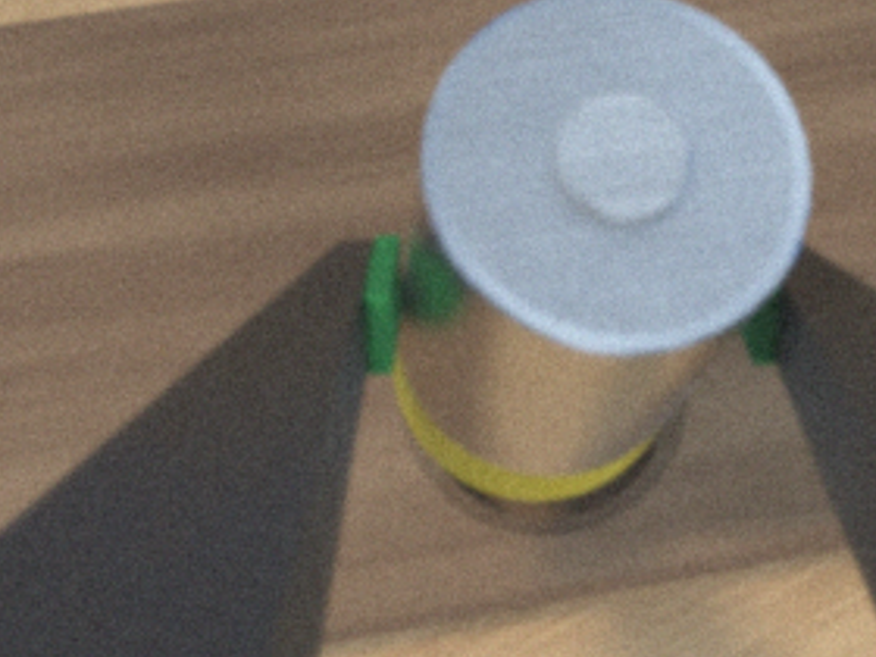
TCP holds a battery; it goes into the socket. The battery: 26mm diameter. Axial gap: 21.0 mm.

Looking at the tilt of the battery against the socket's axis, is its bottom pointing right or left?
Left
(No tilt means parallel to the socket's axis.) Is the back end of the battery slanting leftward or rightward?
It slants rightward.
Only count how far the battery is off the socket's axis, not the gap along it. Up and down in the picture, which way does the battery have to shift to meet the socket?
Up
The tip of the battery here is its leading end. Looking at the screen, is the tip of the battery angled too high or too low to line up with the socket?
Too low
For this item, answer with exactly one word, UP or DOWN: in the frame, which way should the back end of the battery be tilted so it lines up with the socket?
DOWN
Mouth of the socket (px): [544, 391]
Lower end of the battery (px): [532, 363]
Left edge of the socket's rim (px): [418, 389]
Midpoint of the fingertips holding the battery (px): [564, 266]
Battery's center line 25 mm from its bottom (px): [569, 280]
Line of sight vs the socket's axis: 12.7°
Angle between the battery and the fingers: 36.9°
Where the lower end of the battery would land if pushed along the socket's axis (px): [530, 410]
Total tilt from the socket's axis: 6.3°
